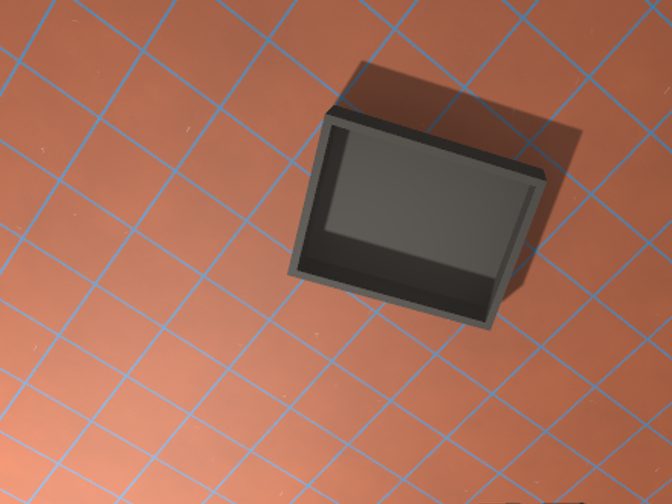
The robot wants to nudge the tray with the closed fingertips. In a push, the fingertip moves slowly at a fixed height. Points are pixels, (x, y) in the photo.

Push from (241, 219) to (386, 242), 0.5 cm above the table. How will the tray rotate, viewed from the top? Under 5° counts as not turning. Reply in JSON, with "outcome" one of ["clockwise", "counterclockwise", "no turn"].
{"outcome": "counterclockwise"}
